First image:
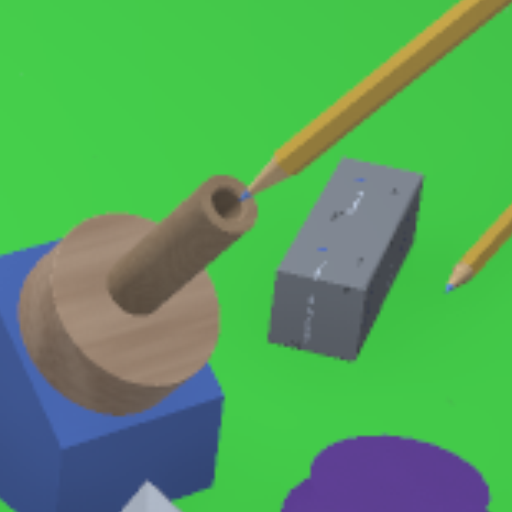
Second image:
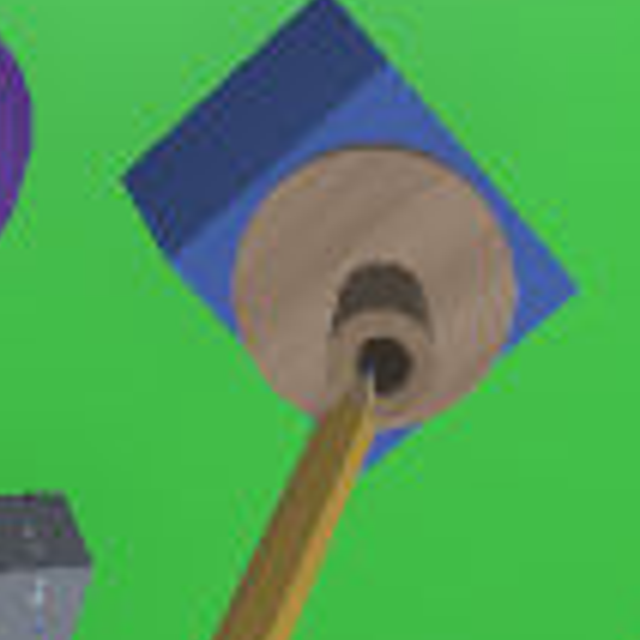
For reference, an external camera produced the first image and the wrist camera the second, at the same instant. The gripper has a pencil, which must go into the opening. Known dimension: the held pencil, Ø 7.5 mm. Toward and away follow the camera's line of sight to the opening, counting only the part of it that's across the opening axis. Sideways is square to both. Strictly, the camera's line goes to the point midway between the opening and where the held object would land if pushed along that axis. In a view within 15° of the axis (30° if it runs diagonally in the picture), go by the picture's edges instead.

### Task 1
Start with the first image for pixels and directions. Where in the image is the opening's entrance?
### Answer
[229, 203]
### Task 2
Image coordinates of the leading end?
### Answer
[239, 200]
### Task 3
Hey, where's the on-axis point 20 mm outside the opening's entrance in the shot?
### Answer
[271, 165]
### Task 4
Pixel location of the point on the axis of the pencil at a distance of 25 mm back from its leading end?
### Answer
[314, 140]
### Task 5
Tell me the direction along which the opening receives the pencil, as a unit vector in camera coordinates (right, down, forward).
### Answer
[-0.42, 0.44, 0.79]
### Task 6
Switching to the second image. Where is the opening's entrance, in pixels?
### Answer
[381, 365]
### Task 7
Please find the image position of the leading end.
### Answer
[371, 369]
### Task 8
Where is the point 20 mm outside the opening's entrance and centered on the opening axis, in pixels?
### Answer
[380, 396]
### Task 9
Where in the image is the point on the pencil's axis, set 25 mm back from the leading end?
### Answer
[329, 464]
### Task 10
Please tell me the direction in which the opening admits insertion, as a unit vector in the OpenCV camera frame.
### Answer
[0.01, -0.28, 0.96]
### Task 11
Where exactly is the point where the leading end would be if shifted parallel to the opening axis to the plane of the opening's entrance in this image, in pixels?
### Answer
[371, 365]
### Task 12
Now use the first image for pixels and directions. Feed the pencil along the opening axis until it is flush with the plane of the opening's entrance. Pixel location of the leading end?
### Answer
[233, 206]
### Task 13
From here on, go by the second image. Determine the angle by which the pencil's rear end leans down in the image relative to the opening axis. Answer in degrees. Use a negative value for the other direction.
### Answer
16.3
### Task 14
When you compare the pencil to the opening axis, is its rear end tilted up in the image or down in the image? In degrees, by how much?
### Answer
16.3° down
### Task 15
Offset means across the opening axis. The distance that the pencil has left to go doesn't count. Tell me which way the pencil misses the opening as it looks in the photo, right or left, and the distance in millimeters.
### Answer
Left, 1.3 millimeters
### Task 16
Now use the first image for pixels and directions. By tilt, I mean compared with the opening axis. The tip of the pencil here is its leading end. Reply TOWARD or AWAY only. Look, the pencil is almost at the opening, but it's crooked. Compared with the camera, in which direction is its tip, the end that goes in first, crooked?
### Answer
TOWARD
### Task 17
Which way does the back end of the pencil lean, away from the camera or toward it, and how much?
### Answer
Away from the camera, 20.0 degrees.
